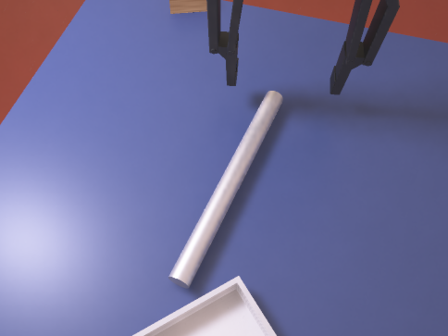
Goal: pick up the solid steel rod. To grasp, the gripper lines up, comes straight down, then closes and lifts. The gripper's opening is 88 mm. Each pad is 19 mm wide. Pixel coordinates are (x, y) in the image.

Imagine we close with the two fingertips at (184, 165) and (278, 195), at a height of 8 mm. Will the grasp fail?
No
